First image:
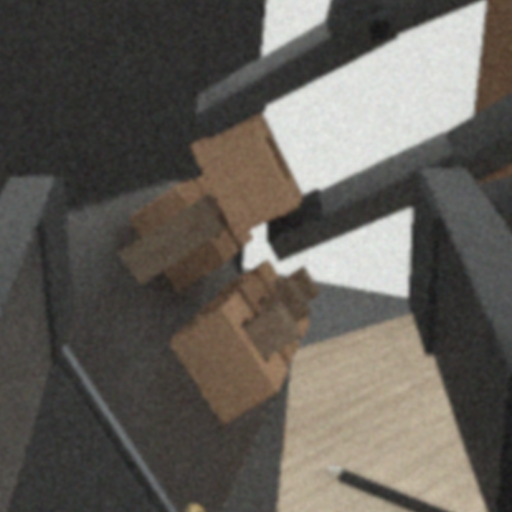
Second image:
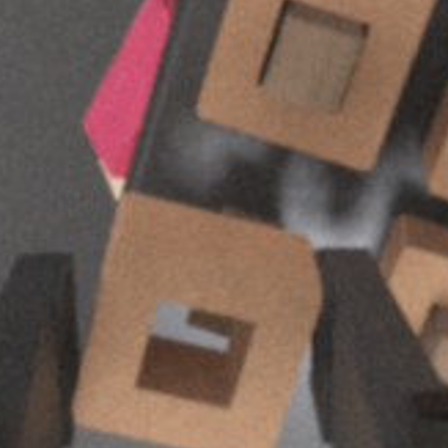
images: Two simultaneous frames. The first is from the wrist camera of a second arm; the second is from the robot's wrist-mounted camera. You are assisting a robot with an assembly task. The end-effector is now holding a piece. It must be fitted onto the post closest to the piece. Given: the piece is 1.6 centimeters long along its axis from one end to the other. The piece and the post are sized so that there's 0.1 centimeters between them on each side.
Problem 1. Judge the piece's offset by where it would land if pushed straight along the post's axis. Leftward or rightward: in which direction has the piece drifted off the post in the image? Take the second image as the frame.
Leftward
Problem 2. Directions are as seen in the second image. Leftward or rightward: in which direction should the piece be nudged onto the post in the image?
Rightward
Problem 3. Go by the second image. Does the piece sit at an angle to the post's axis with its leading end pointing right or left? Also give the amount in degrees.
Left, 7 deg
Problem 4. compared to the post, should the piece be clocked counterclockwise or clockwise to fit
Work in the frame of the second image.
clockwise
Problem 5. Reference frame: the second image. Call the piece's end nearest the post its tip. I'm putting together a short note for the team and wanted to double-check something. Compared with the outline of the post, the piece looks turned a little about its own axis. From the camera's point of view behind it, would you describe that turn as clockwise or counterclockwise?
Counterclockwise
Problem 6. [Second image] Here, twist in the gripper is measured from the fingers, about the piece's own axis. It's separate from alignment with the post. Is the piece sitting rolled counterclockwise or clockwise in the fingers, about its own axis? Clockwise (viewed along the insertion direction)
Clockwise
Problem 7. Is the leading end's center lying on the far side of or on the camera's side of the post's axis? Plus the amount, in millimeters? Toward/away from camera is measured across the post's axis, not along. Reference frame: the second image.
Camera's side, 0.6 mm
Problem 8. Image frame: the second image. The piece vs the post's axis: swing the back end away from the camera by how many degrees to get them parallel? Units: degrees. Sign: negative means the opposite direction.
-1
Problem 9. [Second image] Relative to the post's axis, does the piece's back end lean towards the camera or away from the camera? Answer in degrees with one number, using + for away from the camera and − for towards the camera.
1
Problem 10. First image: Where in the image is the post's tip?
(217, 211)
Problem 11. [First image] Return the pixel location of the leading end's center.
(220, 186)
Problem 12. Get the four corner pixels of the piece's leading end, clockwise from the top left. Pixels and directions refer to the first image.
(189, 145), (206, 138), (249, 223), (235, 237)
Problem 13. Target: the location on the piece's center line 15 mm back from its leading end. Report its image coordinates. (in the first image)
(274, 159)
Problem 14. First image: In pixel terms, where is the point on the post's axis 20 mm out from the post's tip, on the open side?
(283, 167)
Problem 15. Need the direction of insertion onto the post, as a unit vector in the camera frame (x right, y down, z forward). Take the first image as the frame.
[-0.82, 0.54, 0.19]
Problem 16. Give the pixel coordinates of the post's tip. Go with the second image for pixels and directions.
(230, 303)
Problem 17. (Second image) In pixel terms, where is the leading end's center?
(193, 301)
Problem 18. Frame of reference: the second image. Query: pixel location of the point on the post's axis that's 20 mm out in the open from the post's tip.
(216, 364)
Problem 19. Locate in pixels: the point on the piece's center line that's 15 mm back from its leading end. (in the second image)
(194, 351)
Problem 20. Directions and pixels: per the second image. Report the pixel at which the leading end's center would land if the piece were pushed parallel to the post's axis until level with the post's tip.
(197, 290)
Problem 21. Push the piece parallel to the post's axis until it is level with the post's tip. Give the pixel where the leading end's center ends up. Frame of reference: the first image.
(207, 195)
